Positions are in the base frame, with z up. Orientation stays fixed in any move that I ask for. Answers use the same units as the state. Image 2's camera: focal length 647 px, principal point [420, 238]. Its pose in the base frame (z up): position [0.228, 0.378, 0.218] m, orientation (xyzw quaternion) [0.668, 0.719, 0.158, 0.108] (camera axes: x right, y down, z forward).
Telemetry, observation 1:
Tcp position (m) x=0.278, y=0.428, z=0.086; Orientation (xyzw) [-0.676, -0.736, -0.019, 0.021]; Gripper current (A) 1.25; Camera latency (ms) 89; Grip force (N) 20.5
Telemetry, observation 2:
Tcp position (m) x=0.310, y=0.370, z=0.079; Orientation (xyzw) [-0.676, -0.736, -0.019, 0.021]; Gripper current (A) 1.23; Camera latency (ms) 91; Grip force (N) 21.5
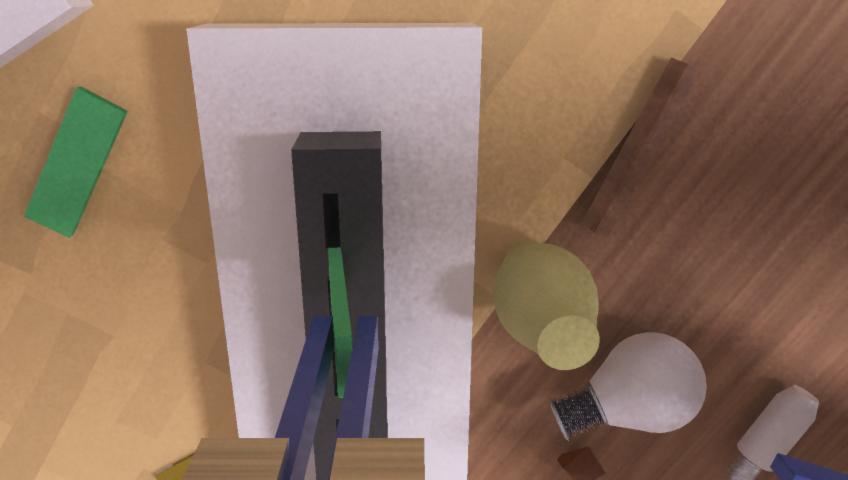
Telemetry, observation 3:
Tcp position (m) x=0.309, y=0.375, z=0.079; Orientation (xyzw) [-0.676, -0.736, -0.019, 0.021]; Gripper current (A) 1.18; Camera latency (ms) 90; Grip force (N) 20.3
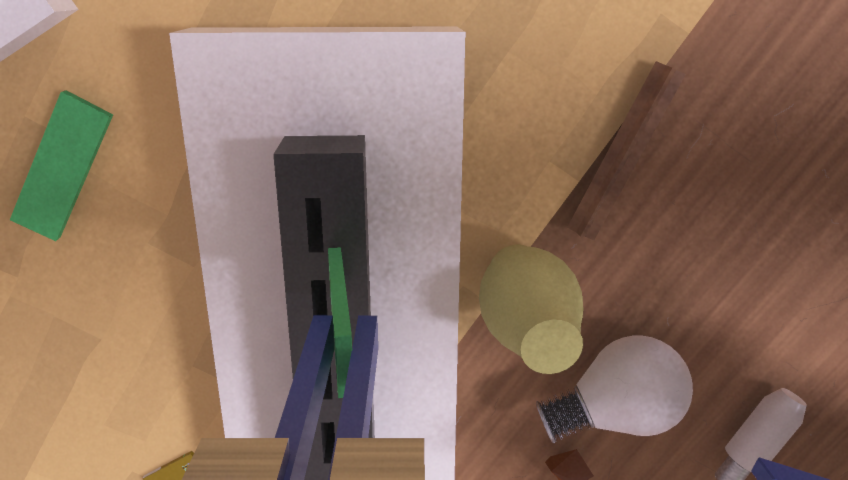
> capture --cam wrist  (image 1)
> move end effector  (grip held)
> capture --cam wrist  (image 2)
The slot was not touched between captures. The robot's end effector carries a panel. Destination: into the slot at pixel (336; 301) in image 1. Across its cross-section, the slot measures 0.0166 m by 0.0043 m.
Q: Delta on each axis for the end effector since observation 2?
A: x=-0.001, y=0.005, z=0.000
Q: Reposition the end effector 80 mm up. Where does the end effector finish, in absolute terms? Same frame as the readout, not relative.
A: x=0.309, y=0.375, z=0.159
